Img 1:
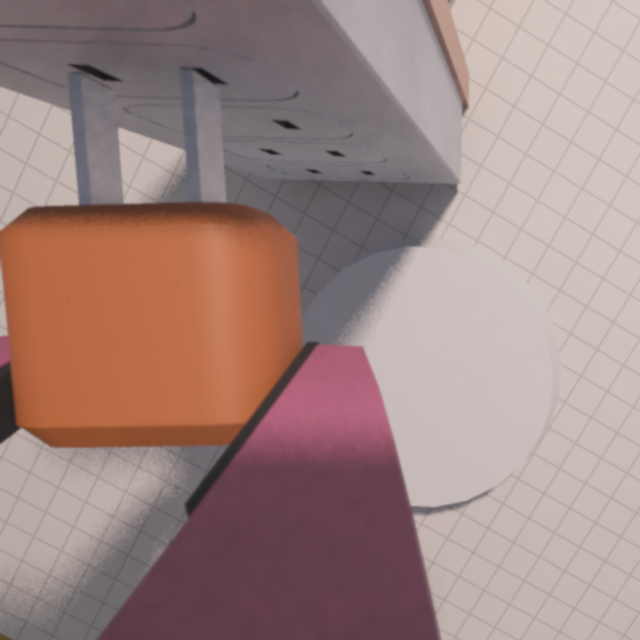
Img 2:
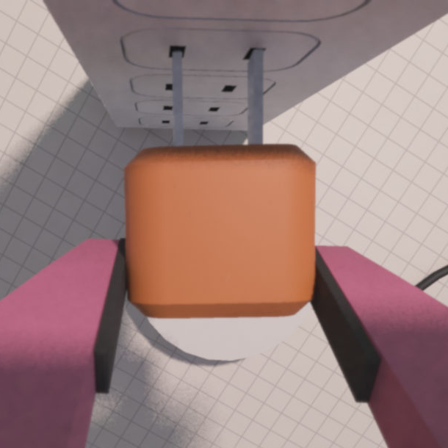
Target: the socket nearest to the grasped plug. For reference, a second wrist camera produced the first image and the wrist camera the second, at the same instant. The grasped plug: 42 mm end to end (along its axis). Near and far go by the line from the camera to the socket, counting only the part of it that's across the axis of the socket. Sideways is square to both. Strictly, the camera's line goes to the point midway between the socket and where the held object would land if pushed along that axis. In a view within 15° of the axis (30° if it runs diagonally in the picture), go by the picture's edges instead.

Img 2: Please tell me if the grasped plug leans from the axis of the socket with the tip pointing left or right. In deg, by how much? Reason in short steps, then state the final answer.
Tip at (215, 55)
30 mm back along its center line: (217, 240)
If it were straight, that would be at (207, 239)
The difference has a component of 9.6 px right
At about 5.87 px/mm, that's 9.6 / 5.87 = 1.6 mm
Its tail end leans asin(1.6 / 30) = 3° that way, so its tip points left
Answer: Left, 3 degrees
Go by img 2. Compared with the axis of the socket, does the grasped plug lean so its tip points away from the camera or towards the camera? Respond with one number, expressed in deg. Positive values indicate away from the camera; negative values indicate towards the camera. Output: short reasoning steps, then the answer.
If it were straight, the grasped plug would be seen about 76° from end-on
It's seen about 72° from end-on
Its tail end leans 76 - 72 = 4° towards the camera, so its tip points away from the camera
Answer: 4
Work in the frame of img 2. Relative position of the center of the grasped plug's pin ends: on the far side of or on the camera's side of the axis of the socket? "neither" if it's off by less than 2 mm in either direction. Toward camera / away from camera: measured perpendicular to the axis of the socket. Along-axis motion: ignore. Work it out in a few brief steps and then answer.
Img 2: tip at (215, 55), socket at (215, 53)
Img 1: tip at (145, 78), socket at (150, 74)
Let g be the gap along the axis, d the offset away from img 2's camera, and s the offset to the right in img 2
s ≈ 0.1 mm
In img 2 it looks 0.4 mm out along the axis: 0.97 g + 0.25 d = 0.4
In img 1 it looks -0.6 mm across the axis (right is positive): 0.55 d + 0.84 s = -0.6
Solving: g = 0.7 mm, d = -1.2 mm
Answer: neither
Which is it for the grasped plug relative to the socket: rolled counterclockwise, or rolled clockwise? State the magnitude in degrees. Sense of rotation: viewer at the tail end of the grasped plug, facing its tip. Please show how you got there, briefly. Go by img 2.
Across its tip, its midline runs from (172, 57) to (259, 54)
Matched to the socket, that would run from (172, 56) to (259, 54)
So it's rolled about 2° counterclockwise
Answer: Counterclockwise, 2 degrees
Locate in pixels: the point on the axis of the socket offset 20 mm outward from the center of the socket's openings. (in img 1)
(162, 248)
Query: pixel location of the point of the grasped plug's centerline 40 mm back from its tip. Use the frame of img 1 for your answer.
(171, 420)
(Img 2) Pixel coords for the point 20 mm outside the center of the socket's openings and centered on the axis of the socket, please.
(209, 177)
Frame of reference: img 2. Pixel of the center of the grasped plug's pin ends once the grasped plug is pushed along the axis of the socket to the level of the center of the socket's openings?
(216, 51)
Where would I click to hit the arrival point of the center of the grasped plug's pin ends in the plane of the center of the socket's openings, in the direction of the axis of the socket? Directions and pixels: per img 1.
(145, 71)
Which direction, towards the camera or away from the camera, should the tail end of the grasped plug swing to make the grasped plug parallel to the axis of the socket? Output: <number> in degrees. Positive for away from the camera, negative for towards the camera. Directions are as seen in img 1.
5
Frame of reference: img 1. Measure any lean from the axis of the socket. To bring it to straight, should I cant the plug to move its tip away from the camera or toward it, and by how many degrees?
Tip toward the camera, 5°
